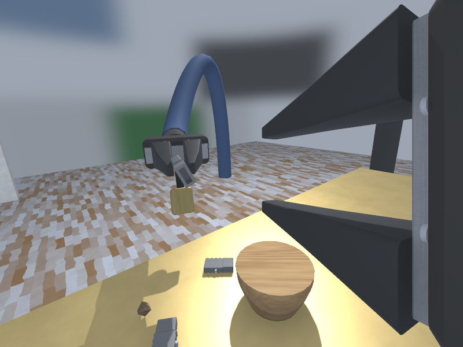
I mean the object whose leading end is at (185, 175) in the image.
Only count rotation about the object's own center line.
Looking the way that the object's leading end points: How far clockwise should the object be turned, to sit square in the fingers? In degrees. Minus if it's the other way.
-25
